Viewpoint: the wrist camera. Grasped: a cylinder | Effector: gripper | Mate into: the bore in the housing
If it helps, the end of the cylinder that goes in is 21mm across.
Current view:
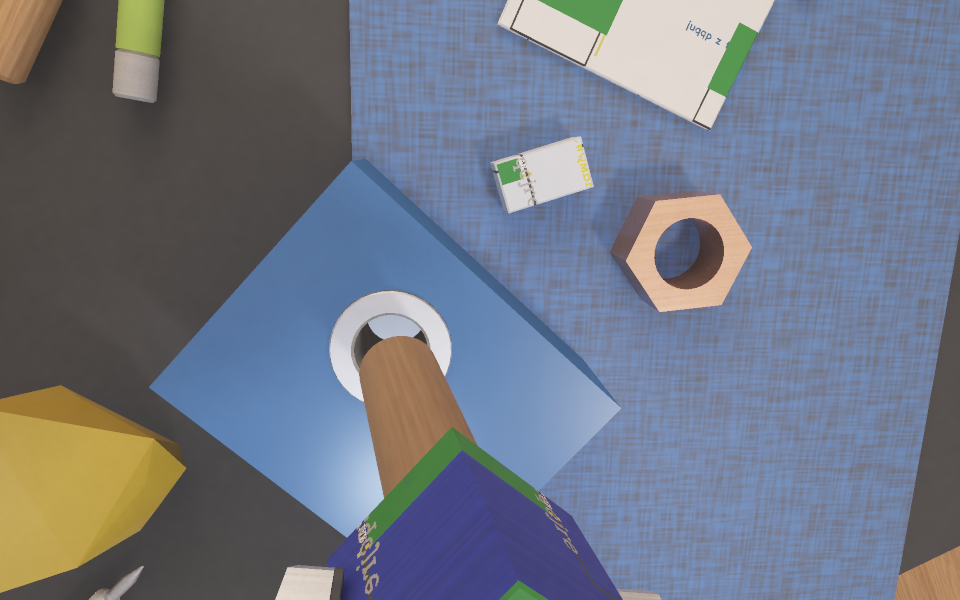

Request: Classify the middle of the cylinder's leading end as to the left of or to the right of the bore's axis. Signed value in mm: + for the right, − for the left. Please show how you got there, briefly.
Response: Leading end at (398, 372), bore at (390, 351)
Gap along the axis ≈ 17.1 mm
Pushed straight in, it lands at (400, 353)
Its miss has a component of 9.8 px to the right
Scale that way ≈ 3.46 px/mm
Offset = 9.8 / 3.46 = 2.8 mm
Final answer: 2.8
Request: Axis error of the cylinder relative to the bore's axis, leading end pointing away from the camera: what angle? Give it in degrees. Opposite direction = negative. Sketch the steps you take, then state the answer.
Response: Leading end at (398, 372)
50 mm back along its center line: (434, 478)
If it were straight, that would be at (391, 455)
The difference has a component of 22.0 px further from the camera
At about 4.72 px/mm, that's 22.0 / 4.72 = 4.7 mm
Its tail end leans asin(4.7 / 50) = 5° that way, so its leading end points nearer to the camera
Final answer: -5
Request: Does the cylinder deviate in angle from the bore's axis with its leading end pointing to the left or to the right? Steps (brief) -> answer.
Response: Leading end at (398, 372)
50 mm back along its center line: (434, 478)
If it were straight, that would be at (391, 455)
The difference has a component of 46.3 px to the right
At about 5.11 px/mm, that's 46.3 / 5.11 = 9.1 mm
Its tail end leans asin(9.1 / 50) = 10° that way, so its leading end points to the left
Final answer: Left
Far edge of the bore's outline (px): (387, 386)
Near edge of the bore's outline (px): (394, 316)
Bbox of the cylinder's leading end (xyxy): [359, 335, 437, 407]
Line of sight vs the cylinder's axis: 26°
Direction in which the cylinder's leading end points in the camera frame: [-0.25, -0.32, 0.91]
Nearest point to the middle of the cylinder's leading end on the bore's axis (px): (388, 370)
